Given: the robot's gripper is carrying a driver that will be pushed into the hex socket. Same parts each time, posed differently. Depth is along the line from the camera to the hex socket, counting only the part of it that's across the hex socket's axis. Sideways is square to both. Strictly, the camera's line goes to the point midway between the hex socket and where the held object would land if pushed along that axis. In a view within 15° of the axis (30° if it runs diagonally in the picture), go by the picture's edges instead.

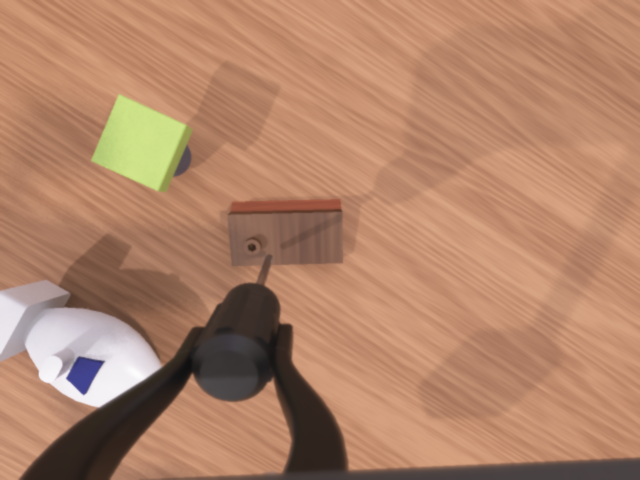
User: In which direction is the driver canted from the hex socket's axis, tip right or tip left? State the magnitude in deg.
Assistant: 0 degrees

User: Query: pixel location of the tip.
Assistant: (269, 257)

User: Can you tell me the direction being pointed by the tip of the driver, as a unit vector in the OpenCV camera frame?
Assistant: [-0.03, -0.27, 0.96]

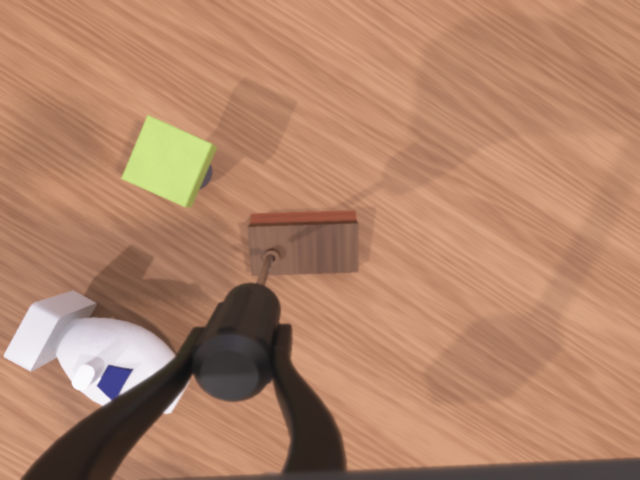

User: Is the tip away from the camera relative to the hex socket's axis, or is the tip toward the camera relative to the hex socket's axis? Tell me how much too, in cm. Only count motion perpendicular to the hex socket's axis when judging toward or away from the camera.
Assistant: Toward, 0.35 cm

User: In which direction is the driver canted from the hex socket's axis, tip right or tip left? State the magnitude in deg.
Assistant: 0 degrees

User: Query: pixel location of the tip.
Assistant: (269, 257)

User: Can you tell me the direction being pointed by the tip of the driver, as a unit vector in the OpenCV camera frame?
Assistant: [-0.03, -0.27, 0.96]

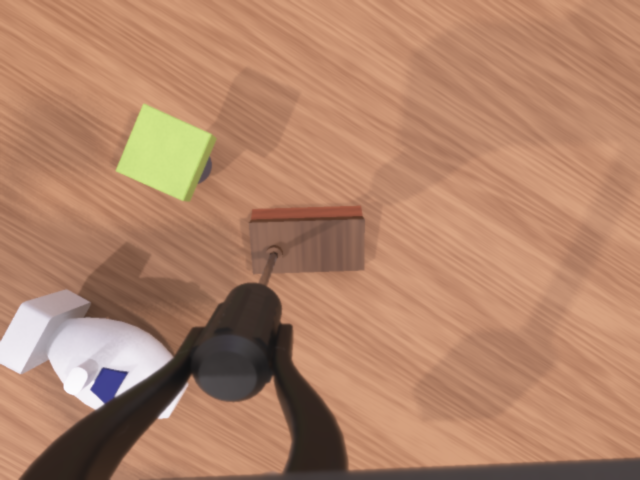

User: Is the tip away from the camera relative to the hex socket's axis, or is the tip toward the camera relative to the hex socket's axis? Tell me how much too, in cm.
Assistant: Away, 0.01 cm

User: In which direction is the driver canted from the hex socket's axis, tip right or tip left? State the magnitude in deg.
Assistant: Right, 1 degree

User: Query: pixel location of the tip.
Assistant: (273, 256)

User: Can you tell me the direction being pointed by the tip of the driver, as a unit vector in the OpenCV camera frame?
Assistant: [0.00, -0.28, 0.96]

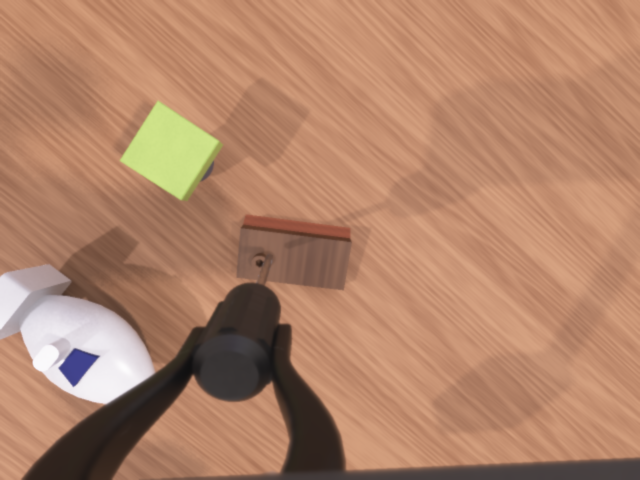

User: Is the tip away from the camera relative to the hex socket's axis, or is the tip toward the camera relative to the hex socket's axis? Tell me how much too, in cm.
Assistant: Toward, 0.77 cm

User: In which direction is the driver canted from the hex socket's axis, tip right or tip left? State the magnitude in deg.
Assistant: 0 degrees

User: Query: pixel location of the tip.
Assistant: (269, 257)

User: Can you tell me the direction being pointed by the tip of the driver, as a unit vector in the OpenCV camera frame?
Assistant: [-0.03, -0.27, 0.96]

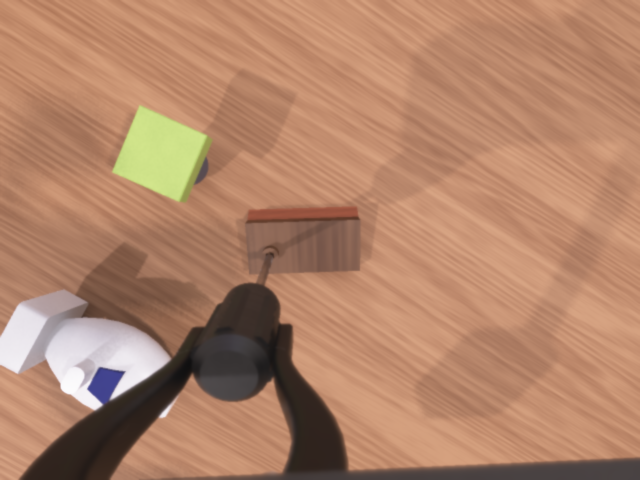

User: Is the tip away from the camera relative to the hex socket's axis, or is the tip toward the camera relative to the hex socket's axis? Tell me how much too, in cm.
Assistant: 0.00 cm

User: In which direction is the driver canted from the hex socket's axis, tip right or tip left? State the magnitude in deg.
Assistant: 0 degrees

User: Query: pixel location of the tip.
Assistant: (269, 257)

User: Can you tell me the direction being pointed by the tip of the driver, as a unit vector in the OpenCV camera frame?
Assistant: [-0.03, -0.27, 0.96]

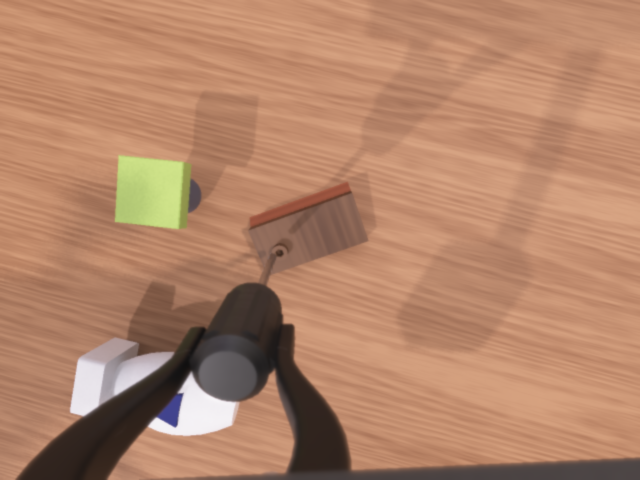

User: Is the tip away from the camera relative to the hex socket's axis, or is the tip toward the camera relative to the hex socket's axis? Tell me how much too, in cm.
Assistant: Toward, 0.09 cm

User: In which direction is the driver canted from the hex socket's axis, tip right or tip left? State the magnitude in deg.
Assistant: 0 degrees

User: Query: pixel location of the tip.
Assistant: (272, 256)

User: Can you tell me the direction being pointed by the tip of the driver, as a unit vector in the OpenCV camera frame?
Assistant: [-0.01, -0.28, 0.96]

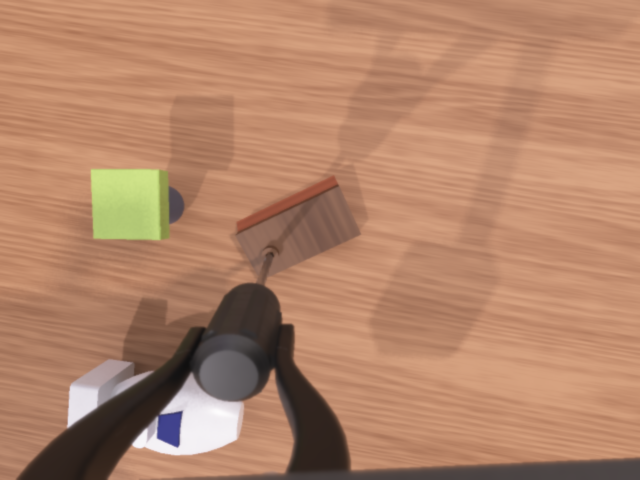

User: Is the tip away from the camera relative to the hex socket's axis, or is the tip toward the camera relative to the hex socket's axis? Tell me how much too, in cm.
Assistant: Away, 0.01 cm

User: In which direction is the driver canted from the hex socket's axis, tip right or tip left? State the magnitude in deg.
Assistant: 0 degrees

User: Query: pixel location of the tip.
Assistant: (269, 257)

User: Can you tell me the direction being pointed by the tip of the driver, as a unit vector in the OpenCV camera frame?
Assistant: [-0.03, -0.27, 0.96]

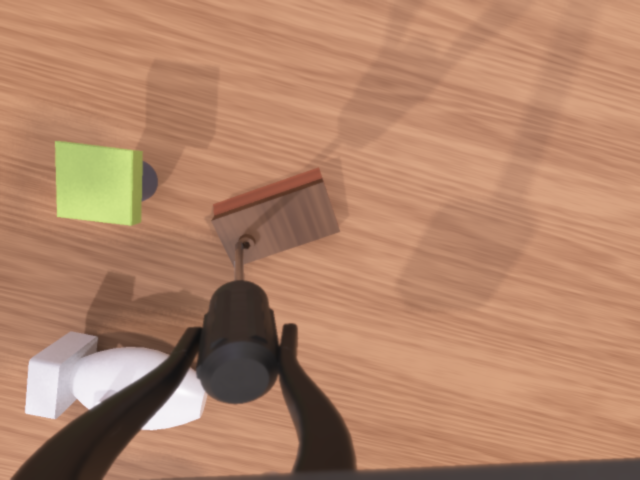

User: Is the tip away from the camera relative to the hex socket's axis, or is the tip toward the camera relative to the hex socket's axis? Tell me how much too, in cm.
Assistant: 0.00 cm

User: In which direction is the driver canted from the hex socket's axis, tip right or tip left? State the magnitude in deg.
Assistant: Left, 7 degrees

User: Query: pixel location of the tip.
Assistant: (239, 245)

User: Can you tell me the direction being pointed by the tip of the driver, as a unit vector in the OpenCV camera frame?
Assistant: [-0.21, -0.36, 0.91]
